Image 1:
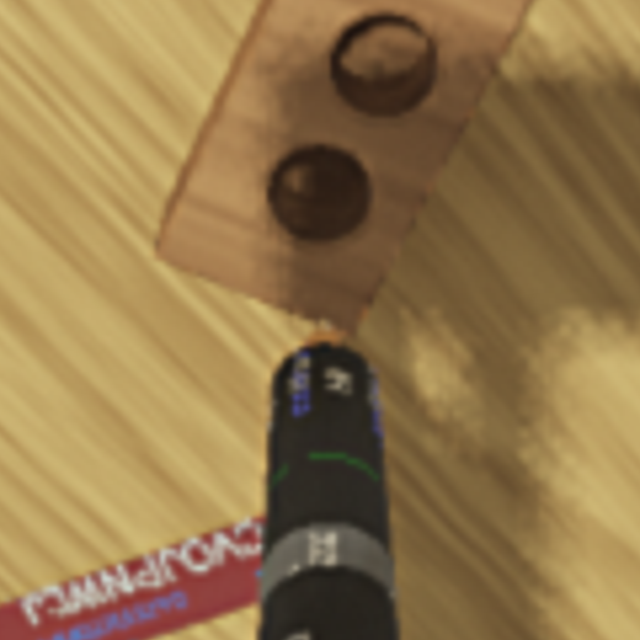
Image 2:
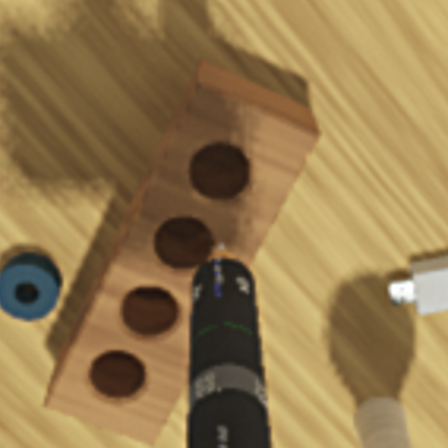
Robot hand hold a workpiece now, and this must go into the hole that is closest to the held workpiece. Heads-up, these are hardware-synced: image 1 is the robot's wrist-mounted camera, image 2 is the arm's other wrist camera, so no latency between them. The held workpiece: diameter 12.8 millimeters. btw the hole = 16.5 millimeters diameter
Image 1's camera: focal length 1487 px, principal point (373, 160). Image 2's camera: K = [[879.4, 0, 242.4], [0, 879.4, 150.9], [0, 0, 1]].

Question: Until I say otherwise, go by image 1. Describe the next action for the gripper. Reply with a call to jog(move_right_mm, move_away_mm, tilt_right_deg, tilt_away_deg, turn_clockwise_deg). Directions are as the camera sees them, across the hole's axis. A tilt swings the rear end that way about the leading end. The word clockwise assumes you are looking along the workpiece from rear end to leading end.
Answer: jog(0.0, 0.0, 0, 0, 0)
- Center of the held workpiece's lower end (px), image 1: (323, 325)
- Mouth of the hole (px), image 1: (320, 197)
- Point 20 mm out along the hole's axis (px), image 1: (321, 251)
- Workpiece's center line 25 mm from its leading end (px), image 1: (324, 427)
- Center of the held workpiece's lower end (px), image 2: (221, 247)
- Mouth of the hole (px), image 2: (219, 173)
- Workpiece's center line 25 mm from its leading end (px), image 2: (224, 307)
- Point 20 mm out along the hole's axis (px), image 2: (220, 205)
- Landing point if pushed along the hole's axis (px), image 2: (219, 173)
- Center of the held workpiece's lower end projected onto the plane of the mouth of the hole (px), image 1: (319, 198)
